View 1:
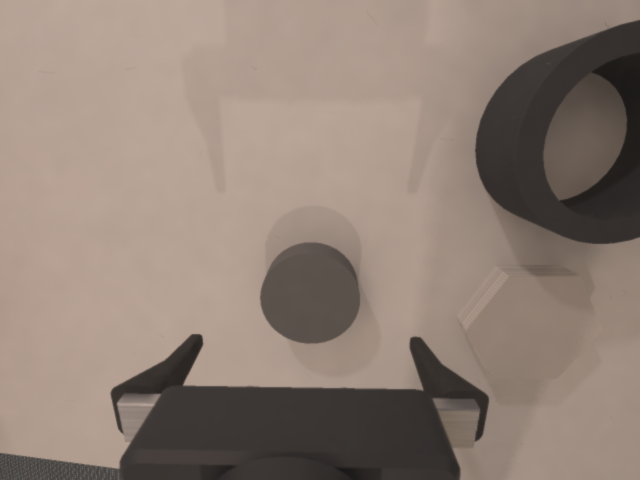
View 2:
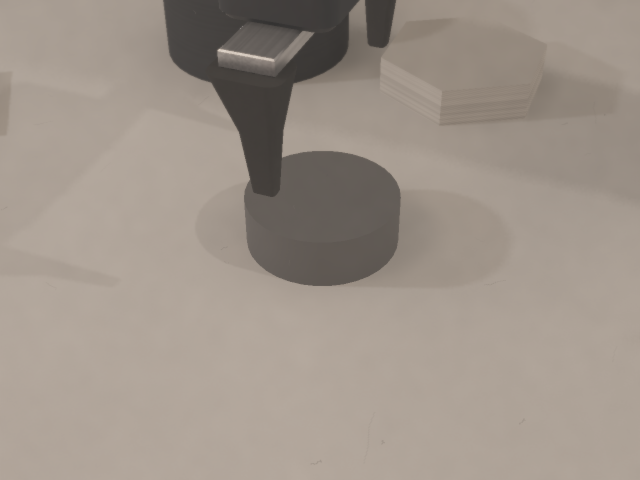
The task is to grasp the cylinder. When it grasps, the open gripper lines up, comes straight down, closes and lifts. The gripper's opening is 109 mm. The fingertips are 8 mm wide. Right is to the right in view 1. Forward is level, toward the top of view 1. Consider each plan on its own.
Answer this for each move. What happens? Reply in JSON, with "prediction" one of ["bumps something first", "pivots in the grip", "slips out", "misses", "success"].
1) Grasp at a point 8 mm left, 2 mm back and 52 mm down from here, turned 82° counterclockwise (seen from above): {"prediction": "success"}
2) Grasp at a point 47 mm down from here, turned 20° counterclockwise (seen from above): {"prediction": "success"}
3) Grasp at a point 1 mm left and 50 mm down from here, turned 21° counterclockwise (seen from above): {"prediction": "success"}
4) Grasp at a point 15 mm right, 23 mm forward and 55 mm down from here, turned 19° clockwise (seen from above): {"prediction": "slips out"}
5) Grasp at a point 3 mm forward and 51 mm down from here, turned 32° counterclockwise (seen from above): {"prediction": "success"}
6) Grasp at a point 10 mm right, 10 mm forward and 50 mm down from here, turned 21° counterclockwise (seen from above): {"prediction": "success"}
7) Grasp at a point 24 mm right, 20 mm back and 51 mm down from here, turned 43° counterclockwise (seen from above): {"prediction": "slips out"}
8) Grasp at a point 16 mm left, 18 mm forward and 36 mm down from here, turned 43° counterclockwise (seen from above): {"prediction": "misses"}
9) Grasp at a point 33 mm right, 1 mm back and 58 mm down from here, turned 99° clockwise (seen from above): {"prediction": "slips out"}
